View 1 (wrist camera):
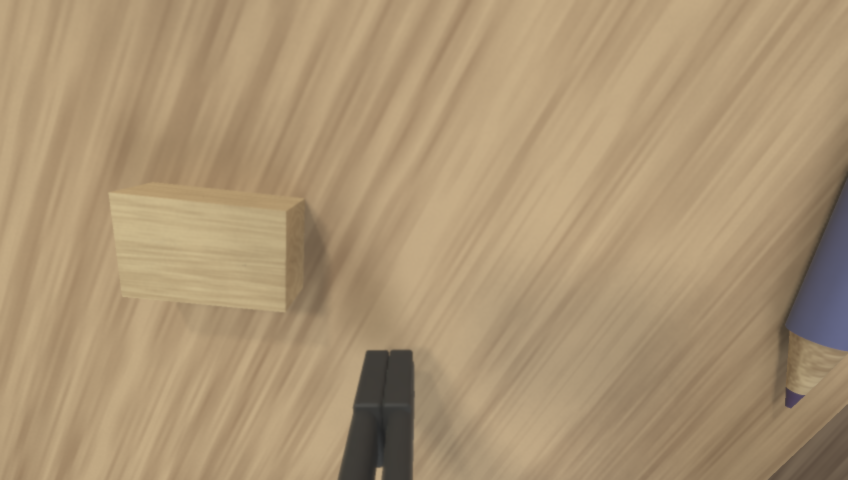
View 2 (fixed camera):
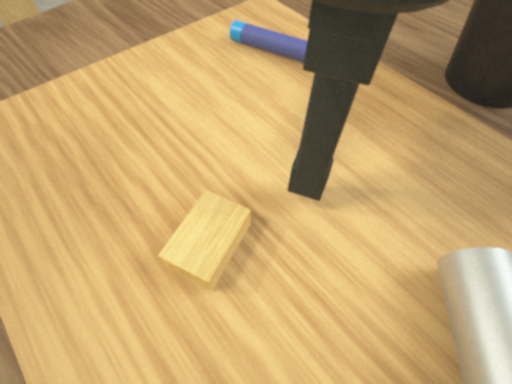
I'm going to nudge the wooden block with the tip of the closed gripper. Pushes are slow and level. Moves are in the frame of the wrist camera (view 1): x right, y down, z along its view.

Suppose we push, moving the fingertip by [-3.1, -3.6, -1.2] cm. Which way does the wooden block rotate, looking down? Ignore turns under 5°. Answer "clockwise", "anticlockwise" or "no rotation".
anticlockwise
